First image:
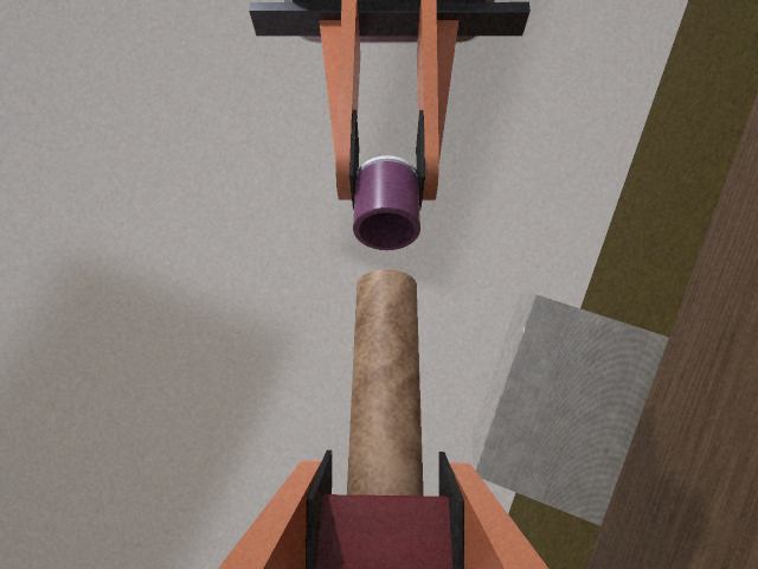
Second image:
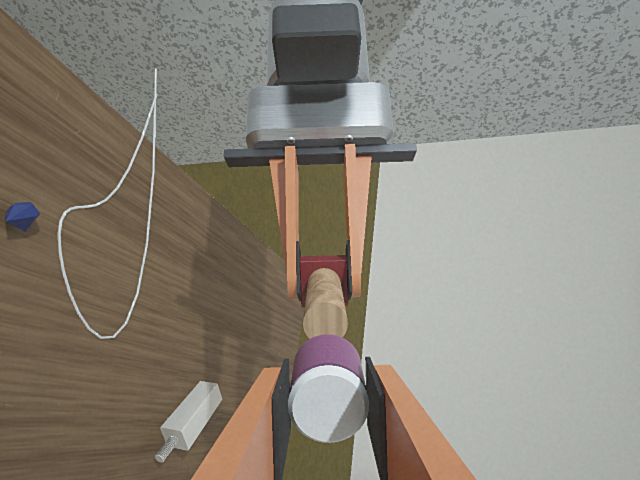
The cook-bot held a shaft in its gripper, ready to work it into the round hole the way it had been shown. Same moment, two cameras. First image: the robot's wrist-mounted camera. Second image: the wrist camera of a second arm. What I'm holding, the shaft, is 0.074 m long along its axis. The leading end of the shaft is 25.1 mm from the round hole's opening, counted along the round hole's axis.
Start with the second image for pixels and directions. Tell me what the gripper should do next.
Shift the shaft 5.2 mm away from the camera. Then push it straight in.

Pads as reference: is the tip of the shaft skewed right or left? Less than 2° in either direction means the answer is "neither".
neither
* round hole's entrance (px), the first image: (386, 231)
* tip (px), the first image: (386, 286)
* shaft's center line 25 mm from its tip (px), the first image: (386, 364)
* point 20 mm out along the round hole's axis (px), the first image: (386, 281)
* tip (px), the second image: (325, 323)
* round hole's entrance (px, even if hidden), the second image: (327, 365)
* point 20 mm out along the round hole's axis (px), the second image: (326, 341)
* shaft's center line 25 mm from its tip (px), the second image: (324, 303)
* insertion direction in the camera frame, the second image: [0.00, 0.16, -0.99]
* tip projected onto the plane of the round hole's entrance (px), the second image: (326, 351)
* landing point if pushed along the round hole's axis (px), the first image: (387, 221)
